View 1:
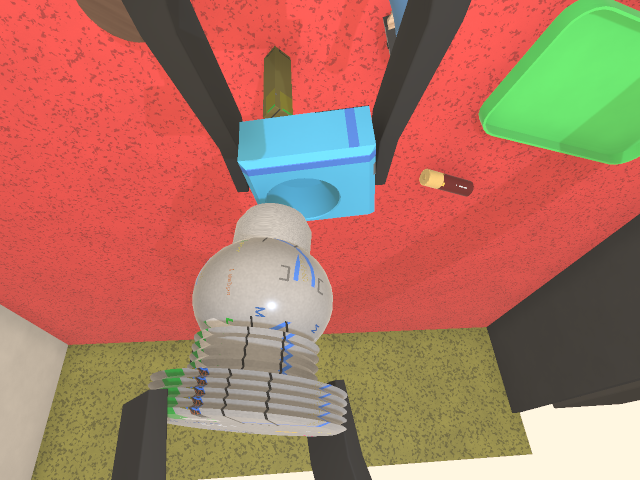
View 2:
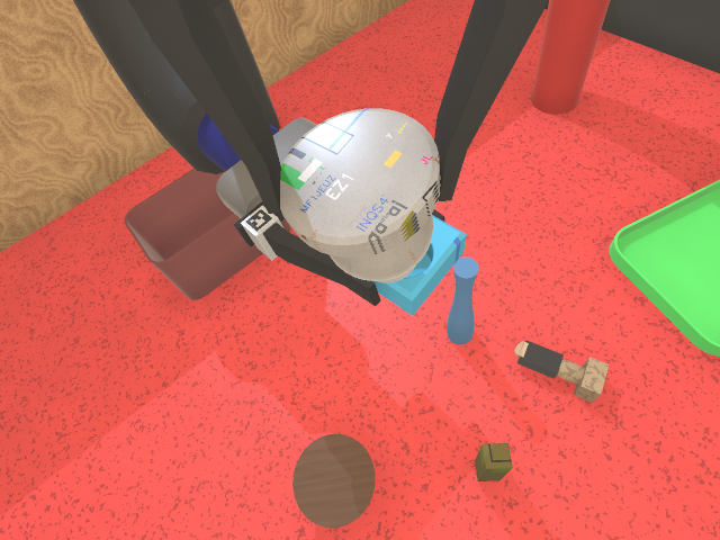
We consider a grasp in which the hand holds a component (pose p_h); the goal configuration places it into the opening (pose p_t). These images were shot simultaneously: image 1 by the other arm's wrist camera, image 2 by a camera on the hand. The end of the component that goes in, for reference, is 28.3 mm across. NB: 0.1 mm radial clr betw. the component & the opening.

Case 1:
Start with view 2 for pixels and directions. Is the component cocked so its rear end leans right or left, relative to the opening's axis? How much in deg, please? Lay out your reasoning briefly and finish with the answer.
Tip at (390, 260)
50 mm back along its center line: (367, 202)
If it were straight, that would be at (383, 195)
The difference has a component of 16.5 px left
At about 2.6 px/mm, that's 16.5 / 2.6 = 6.3 mm
Its rear end leans asin(6.3 / 50) = 7° that way, so its tip points right
Final answer: 7 degrees left

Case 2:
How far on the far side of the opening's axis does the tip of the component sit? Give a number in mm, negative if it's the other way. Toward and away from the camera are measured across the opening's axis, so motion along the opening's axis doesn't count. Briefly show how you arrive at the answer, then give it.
View 2: tip at (390, 260), opening at (404, 252)
View 1: tip at (275, 220), opening at (303, 200)
Let g be the gap along the axis, d the offset away from view 2's camera, and s the offset to the right in view 2
s ≈ -7.2 mm
In view 2 it looks -3.4 mm out along the axis: 0.52 g + 0.86 d + 0.03 s = -3.4
In view 1 it looks 7.0 mm out along the axis: 0.84 g - 0.41 d + 0.37 s = 7.0
Solving: g = 7.5 mm, d = -8.2 mm
Final answer: -8.2

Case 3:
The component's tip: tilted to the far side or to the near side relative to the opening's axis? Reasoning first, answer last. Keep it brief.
If it were straight, the component would be seen about 30° from end-on
It's seen about 28° from end-on
Its rear end leans 30 - 28 = 2° to the near side, so its tip points to the far side
Final answer: Far side

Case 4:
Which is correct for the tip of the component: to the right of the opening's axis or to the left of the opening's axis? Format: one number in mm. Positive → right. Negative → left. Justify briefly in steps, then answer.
Tip at (390, 260), opening at (404, 252)
Gap along the axis ≈ 7.6 mm
Pushed straight in, it lands at (391, 267)
Its miss has a component of 14.5 px left
Scale that way ≈ 2.0 px/mm
Offset = 14.5 / 2.0 = 7.2 mm
Final answer: -7.2
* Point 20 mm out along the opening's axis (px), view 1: (305, 246)
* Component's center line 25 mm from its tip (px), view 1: (267, 280)
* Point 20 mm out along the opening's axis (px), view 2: (403, 230)
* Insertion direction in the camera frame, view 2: [0.12, 0.51, 0.85]
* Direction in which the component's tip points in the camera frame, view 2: [0.24, 0.45, 0.86]
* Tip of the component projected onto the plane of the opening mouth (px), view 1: (275, 204)
